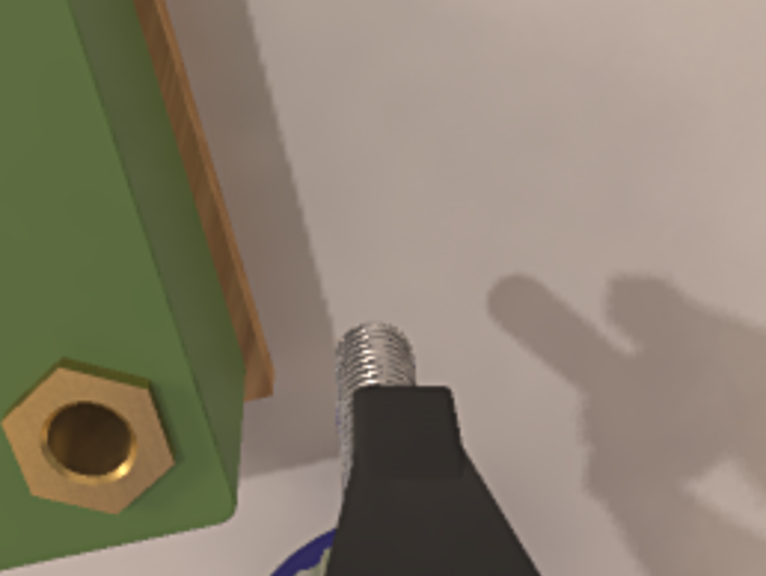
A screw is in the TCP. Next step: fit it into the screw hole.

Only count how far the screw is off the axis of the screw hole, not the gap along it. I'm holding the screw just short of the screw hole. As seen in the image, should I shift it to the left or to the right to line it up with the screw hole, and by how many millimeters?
To the left, 36 mm
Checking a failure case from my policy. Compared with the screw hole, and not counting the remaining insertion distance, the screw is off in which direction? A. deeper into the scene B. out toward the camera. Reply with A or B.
B
